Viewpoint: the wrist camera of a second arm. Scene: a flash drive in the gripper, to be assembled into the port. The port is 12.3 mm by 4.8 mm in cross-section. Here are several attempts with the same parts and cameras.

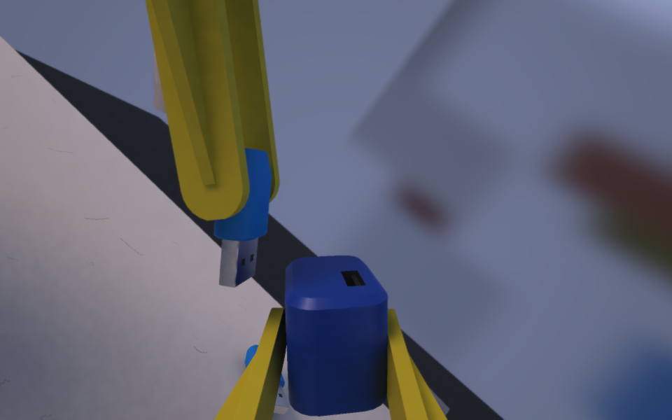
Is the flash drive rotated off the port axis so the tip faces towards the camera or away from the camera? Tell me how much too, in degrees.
Towards, 1.2°
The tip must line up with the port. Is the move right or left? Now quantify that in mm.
Right, 30 mm
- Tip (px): x=237, y=279

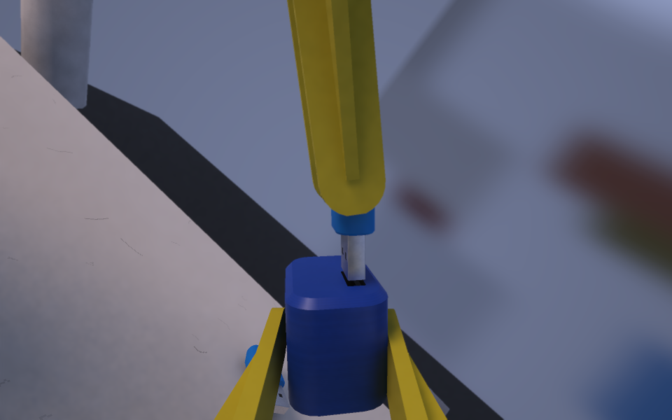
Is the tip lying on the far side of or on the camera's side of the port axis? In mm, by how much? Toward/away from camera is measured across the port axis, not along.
0 mm
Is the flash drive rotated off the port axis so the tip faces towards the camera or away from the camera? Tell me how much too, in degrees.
0.0°
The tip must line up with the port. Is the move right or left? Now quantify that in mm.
0 mm
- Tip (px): x=352, y=273

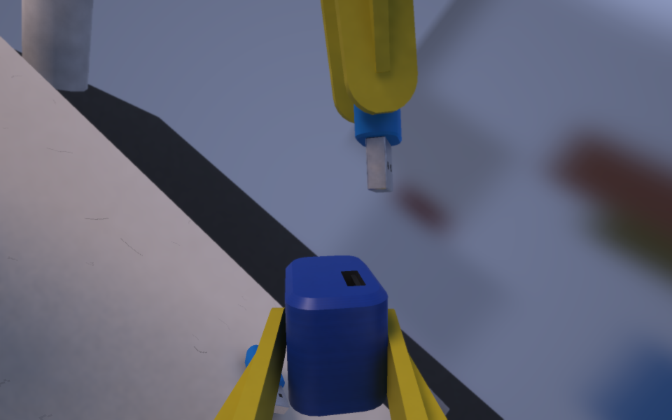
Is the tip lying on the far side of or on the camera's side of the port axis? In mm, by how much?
Camera's side, 5 mm
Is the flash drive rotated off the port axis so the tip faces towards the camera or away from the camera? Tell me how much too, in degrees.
Towards, 9.1°
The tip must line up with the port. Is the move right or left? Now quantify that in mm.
Left, 7 mm
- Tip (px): x=381, y=191

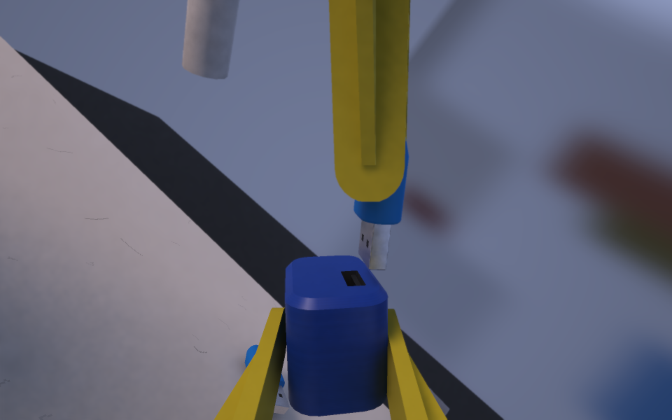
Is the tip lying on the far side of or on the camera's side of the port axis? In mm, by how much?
Camera's side, 1 mm
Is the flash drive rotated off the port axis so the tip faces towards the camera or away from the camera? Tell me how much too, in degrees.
Away, 3.2°
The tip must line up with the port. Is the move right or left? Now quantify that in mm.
Left, 5 mm
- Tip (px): x=371, y=261

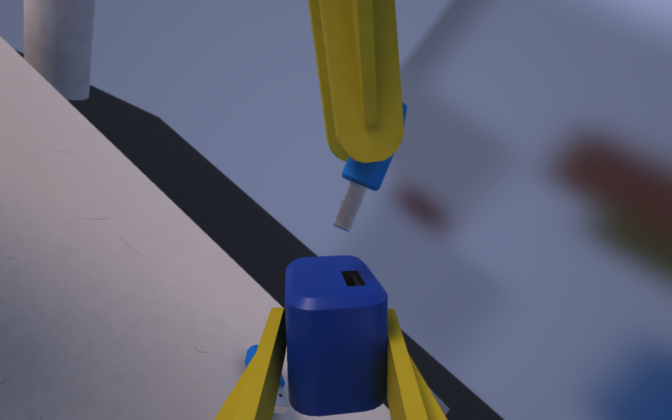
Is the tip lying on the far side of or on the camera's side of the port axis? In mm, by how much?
0 mm
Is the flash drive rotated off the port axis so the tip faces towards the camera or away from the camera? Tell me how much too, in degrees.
Towards, 5.4°
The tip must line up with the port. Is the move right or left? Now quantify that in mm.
Right, 3 mm
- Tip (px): x=341, y=226

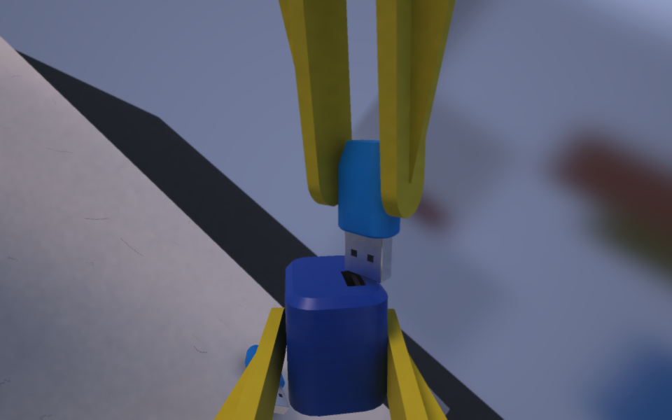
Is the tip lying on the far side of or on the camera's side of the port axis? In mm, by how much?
Camera's side, 2 mm
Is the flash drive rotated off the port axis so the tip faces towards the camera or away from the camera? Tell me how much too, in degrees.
Away, 6.4°
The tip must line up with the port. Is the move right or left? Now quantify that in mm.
Left, 4 mm
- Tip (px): x=367, y=273
